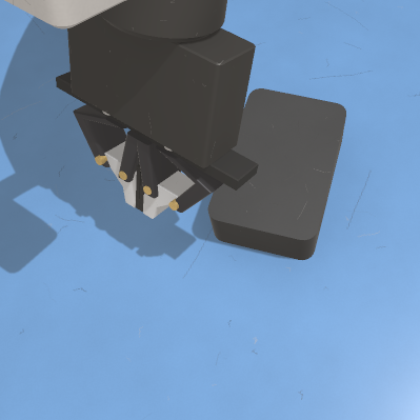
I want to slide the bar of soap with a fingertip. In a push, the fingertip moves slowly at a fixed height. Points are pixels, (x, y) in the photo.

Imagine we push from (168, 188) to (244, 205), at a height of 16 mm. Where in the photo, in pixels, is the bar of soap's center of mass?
(280, 171)

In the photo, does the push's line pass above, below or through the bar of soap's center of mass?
Below it

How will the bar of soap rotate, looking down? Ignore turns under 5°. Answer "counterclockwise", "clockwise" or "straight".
counterclockwise
